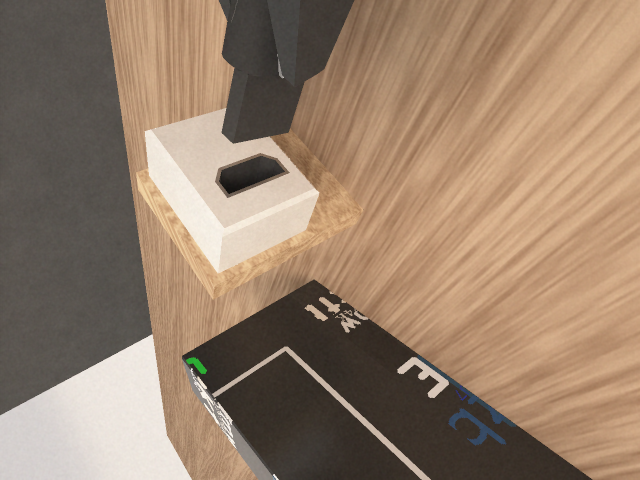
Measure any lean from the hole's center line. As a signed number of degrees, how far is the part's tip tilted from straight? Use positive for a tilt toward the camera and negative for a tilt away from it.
+12°
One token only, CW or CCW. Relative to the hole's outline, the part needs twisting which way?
CW
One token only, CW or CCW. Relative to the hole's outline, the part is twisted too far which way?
CCW
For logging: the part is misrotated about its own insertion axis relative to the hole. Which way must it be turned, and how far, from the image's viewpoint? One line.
clockwise 3 degrees
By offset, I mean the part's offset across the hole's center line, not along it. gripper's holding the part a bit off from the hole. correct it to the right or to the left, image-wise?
to the right
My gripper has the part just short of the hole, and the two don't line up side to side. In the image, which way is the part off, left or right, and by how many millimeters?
Left, 1.1 mm
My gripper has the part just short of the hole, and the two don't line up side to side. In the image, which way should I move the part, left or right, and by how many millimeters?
Right, 1.1 mm
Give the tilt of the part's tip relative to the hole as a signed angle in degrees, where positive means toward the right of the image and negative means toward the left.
-4°
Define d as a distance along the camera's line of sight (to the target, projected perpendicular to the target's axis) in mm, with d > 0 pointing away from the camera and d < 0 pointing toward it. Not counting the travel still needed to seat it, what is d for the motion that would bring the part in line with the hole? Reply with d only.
-1.1
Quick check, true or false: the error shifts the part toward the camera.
False
